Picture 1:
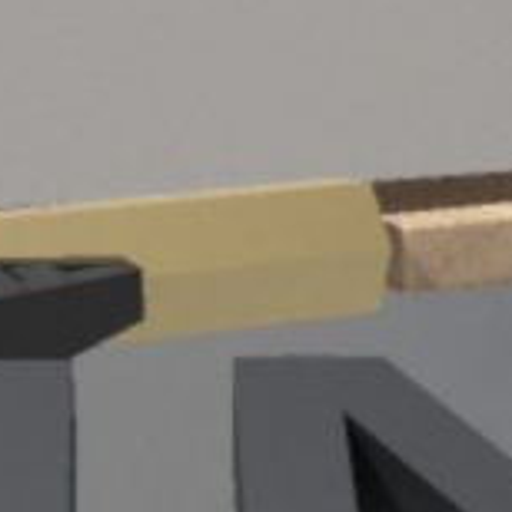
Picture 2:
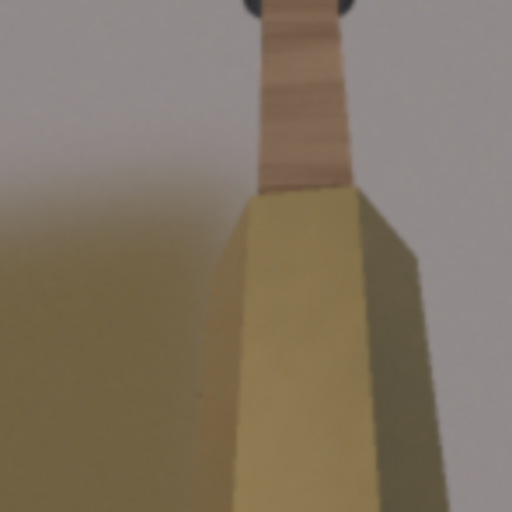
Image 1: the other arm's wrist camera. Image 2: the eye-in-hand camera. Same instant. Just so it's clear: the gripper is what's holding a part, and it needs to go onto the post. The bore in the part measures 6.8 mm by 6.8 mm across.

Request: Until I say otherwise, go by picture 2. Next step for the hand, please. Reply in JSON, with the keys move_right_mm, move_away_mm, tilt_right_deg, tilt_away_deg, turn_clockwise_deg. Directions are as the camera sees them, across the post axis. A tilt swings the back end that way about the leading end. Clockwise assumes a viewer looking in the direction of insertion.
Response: {"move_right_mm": -0.4, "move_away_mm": -1.4, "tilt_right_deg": 1, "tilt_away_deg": 0, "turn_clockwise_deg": 5}
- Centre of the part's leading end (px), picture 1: (360, 242)
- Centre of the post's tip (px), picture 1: (387, 254)
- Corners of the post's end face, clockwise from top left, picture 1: (371, 215), (402, 227), (404, 295), (373, 281)
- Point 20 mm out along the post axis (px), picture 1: (188, 276)
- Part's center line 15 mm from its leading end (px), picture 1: (211, 258)
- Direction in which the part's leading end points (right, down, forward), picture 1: [0.94, -0.04, 0.35]
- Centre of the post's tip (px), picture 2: (306, 225)
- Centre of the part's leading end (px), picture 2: (313, 264)
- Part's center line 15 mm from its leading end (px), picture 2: (315, 415)
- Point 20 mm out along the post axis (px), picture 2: (312, 426)
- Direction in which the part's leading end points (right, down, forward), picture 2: [0.00, -0.53, 0.85]
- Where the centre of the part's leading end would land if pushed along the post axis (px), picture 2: (312, 242)
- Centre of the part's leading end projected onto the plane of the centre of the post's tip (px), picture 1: (385, 239)
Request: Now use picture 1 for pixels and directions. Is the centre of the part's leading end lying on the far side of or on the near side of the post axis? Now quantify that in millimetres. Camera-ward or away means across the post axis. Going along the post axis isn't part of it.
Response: 0.1 mm to the far side
